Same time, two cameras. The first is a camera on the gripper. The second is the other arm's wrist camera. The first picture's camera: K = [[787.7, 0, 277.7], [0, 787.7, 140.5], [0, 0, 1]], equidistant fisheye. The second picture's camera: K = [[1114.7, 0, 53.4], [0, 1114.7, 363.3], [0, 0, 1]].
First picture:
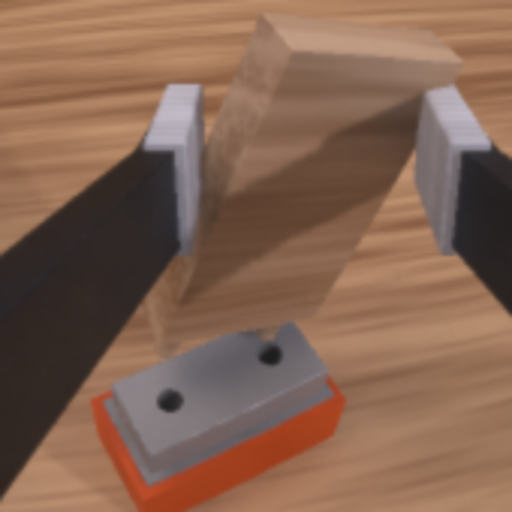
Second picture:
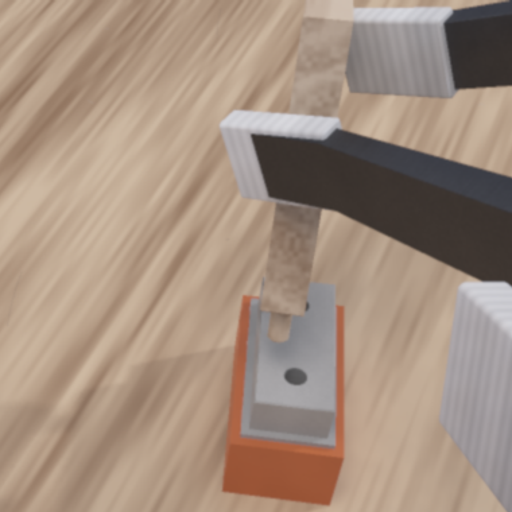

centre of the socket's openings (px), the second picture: [296, 339]
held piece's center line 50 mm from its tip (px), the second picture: [309, 126]

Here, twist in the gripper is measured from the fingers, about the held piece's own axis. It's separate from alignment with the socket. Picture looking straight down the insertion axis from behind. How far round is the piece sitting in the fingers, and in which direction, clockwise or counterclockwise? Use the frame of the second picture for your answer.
31° counterclockwise

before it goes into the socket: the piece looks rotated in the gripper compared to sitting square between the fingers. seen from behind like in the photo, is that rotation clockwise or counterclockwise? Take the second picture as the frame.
counterclockwise
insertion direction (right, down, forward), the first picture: [-0.10, 0.71, 0.69]
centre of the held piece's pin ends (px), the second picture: [280, 316]
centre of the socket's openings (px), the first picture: [221, 377]
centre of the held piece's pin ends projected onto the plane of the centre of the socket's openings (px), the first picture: [214, 357]
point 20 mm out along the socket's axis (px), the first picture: [224, 331]
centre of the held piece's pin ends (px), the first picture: [215, 342]
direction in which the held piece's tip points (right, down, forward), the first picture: [-0.37, 0.78, 0.51]

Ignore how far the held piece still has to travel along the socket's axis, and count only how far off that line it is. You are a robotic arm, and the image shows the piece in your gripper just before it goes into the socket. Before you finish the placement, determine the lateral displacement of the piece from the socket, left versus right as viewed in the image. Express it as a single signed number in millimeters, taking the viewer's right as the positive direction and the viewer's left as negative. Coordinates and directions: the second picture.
-5.4 mm

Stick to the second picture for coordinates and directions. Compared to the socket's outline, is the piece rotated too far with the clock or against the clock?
with

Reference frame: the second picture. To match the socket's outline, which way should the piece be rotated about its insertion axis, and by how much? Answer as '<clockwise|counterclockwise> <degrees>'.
counterclockwise 3
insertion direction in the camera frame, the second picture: [0.01, 0.67, 0.75]

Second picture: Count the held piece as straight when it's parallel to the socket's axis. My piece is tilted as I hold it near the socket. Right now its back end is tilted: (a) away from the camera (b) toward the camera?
a

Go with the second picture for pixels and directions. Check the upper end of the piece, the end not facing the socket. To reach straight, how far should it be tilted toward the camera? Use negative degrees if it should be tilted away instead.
19°
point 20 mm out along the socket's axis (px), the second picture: [309, 284]
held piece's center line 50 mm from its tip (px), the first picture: [303, 171]
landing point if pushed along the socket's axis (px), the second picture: [276, 334]

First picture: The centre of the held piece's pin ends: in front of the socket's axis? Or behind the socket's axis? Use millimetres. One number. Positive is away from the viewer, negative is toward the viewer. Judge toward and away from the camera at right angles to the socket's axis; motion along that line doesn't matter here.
5.1
